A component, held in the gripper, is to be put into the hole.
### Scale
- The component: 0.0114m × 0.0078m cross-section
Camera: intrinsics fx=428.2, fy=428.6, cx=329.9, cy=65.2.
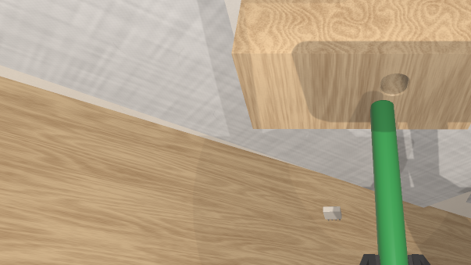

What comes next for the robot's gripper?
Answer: Tilt the component's rear end 3° to the near side, pivoting on its tip. Move the component 5.2 mm right. Then guide it straight in.

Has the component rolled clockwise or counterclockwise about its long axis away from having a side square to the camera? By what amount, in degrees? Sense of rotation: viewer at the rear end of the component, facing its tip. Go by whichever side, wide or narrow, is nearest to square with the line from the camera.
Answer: Clockwise, 8°

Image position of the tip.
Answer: (381, 107)

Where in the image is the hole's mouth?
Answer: (394, 85)

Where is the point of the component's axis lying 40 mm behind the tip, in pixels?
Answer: (390, 228)

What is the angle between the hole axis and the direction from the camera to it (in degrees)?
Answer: 55°

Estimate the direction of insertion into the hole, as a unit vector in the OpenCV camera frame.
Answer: [0.00, -0.79, 0.61]

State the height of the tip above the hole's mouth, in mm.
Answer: 9.2 mm

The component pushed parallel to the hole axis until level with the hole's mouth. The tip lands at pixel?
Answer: (379, 85)

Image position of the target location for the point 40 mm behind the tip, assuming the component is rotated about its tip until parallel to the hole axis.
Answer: (391, 226)
